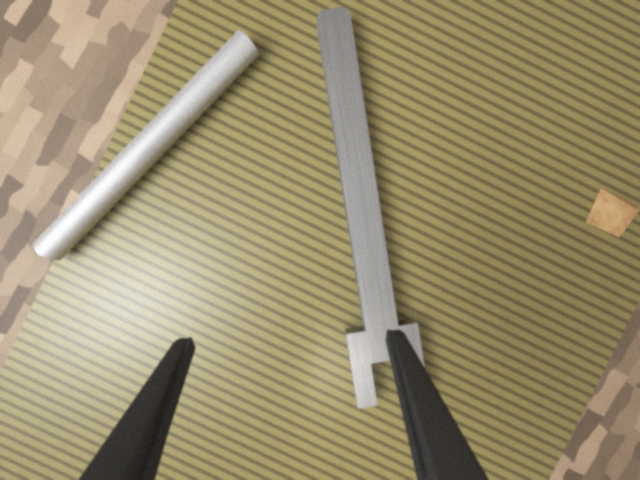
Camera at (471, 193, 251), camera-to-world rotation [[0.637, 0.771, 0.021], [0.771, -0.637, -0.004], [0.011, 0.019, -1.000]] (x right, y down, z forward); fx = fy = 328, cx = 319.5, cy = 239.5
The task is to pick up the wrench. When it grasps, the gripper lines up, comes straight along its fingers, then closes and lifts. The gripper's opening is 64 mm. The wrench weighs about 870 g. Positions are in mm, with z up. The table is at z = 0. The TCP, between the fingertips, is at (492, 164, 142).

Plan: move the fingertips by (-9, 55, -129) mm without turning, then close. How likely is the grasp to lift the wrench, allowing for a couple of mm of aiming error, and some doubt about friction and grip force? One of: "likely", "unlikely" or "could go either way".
could go either way

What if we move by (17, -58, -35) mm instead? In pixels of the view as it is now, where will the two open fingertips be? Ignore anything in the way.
(146, 429) and (291, 423)

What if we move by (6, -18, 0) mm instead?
(163, 390) and (355, 382)
